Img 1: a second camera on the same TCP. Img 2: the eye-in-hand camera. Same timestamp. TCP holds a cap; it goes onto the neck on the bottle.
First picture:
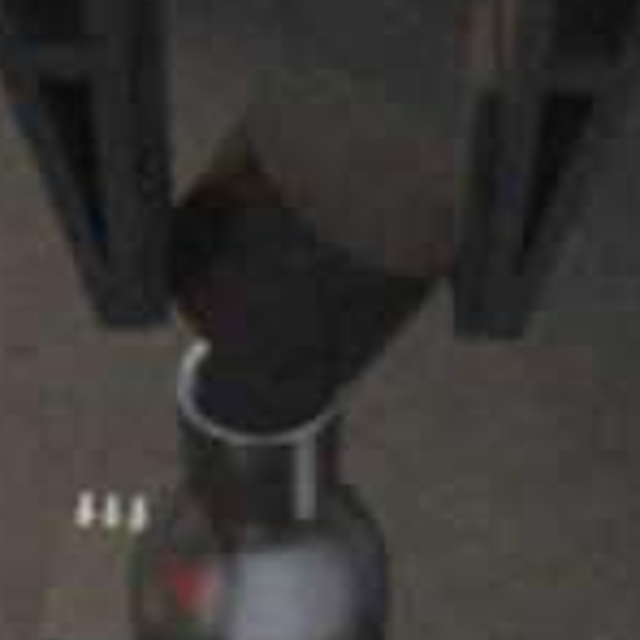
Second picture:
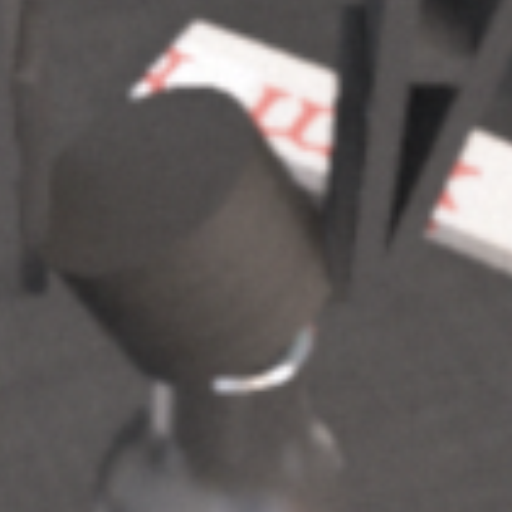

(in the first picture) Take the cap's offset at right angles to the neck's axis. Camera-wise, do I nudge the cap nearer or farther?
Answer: nearer

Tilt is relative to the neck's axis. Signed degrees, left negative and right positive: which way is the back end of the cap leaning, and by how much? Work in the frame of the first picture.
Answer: +29.2°

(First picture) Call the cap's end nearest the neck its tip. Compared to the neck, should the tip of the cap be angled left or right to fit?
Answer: Right.

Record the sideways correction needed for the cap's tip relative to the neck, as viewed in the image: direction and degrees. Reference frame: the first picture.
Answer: Right, 29.2°
